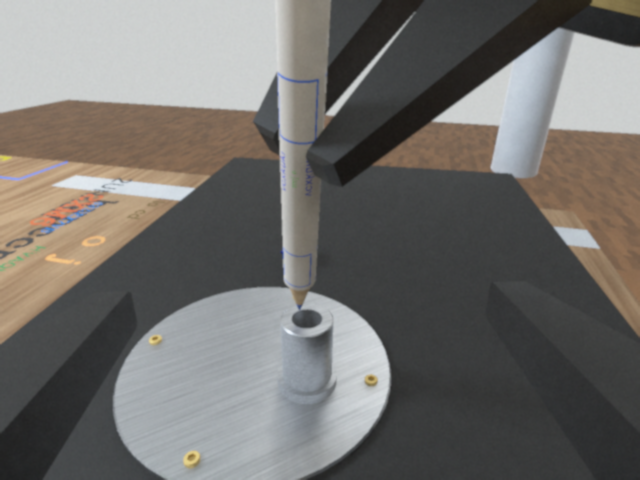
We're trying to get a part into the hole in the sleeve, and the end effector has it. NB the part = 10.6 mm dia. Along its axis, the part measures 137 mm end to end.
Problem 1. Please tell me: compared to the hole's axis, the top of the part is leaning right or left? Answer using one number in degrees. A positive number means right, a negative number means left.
1
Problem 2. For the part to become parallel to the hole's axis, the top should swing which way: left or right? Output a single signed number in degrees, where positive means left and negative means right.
1
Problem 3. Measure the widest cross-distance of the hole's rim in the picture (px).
31 px
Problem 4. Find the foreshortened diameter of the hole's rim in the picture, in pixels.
19 px
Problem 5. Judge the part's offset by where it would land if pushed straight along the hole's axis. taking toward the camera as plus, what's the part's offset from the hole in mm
-2 mm
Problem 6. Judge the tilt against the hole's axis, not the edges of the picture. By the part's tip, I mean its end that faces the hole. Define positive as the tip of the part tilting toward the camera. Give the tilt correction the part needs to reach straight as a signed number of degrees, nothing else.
19
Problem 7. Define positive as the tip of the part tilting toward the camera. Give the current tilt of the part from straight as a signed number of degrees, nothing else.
-19
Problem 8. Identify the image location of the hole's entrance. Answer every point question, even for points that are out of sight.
(307, 318)
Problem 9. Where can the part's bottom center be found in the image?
(299, 308)
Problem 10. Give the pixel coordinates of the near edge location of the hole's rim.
(307, 328)
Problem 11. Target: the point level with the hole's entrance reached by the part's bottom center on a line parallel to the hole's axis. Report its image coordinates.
(299, 315)
